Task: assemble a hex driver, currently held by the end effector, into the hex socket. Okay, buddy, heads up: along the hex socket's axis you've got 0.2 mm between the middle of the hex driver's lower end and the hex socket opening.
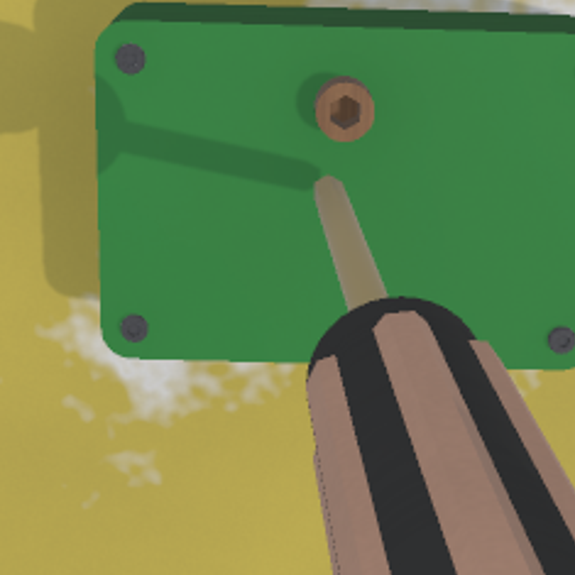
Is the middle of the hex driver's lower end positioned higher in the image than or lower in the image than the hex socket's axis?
Lower
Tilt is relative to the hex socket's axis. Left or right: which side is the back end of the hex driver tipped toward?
Right
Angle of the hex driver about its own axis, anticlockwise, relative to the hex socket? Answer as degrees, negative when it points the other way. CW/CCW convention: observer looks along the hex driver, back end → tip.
0
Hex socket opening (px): [345, 112]
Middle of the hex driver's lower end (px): [328, 189]
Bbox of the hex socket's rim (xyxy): [330, 96, 360, 128]
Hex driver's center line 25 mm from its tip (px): [343, 234]
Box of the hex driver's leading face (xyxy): [314, 174, 341, 204]
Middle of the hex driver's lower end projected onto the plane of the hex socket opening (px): [327, 189]
